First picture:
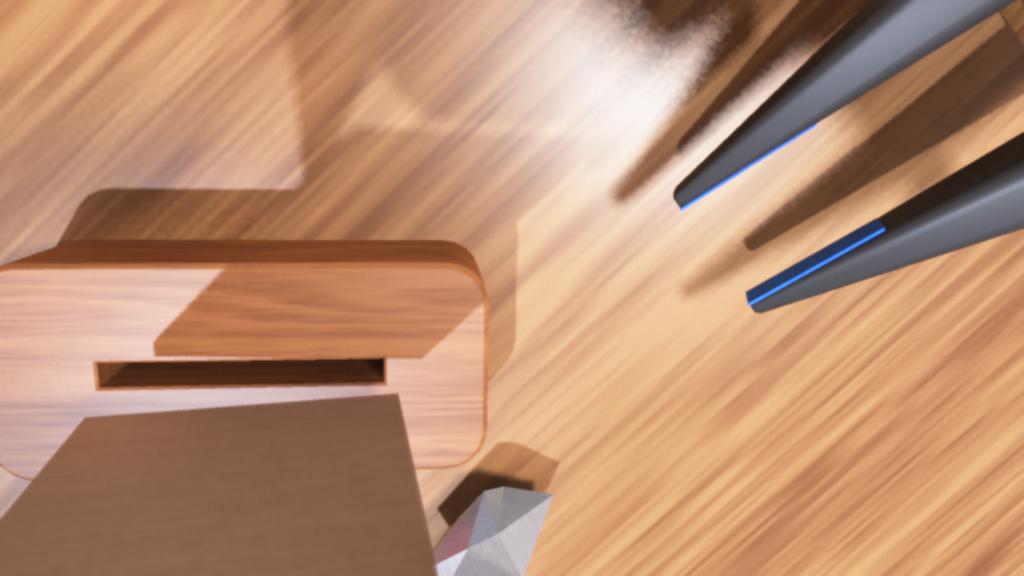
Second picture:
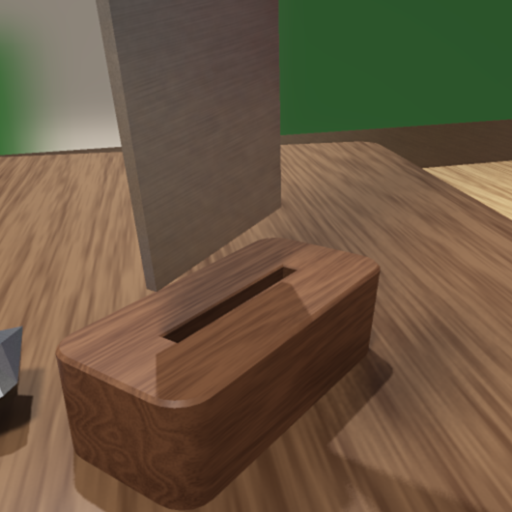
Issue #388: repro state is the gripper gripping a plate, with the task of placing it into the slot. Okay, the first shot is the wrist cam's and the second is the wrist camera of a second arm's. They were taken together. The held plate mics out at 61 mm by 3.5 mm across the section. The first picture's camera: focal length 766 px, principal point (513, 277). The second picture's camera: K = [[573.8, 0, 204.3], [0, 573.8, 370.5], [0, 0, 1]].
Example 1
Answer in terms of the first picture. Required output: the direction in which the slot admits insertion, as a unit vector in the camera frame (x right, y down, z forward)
[-0.11, -0.20, 0.97]
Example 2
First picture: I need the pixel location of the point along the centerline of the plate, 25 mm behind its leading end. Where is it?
(233, 465)
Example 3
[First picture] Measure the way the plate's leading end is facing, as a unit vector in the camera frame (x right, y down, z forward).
[-0.22, -0.20, 0.95]
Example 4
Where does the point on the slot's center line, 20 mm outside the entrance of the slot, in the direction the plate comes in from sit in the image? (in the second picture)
(237, 235)
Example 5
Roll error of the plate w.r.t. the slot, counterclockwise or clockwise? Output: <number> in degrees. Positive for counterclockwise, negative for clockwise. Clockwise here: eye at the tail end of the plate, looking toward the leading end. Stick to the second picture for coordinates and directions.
1
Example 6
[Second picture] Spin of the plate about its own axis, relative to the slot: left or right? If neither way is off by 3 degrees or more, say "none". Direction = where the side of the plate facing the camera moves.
none
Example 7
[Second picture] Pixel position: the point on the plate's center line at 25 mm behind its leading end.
(213, 156)
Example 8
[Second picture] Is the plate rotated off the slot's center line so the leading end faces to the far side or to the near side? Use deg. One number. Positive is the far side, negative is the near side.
5
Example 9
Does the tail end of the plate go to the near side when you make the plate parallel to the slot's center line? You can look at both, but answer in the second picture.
No
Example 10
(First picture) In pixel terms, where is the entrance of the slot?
(243, 373)
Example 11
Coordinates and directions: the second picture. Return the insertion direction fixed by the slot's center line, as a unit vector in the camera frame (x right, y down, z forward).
[0.02, 0.85, 0.53]
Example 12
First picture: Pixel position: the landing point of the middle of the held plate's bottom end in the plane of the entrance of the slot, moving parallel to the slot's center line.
(267, 381)
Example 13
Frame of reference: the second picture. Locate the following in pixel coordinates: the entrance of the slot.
(237, 298)
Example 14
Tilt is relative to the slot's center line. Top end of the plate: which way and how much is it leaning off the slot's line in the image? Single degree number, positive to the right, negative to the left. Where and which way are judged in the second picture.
-4°
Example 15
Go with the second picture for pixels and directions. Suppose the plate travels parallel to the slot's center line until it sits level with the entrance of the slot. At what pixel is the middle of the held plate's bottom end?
(221, 302)
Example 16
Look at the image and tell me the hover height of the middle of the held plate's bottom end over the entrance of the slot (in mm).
18.6
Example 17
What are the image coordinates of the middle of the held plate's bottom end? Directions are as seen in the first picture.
(248, 412)
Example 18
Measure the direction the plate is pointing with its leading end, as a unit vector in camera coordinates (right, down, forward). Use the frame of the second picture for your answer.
[0.09, 0.79, 0.60]
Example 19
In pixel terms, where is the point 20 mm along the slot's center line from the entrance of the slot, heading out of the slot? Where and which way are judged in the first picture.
(220, 405)
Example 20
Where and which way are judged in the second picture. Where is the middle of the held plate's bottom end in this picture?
(221, 244)
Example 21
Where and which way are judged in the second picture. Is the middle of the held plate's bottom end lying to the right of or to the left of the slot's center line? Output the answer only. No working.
Left
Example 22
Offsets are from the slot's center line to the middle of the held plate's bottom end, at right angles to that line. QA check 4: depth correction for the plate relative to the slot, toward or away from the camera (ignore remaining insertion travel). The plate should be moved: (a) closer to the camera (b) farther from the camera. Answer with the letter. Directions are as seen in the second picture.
b
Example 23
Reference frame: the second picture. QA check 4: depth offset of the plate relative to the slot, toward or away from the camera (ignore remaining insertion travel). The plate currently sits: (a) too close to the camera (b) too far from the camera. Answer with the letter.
a
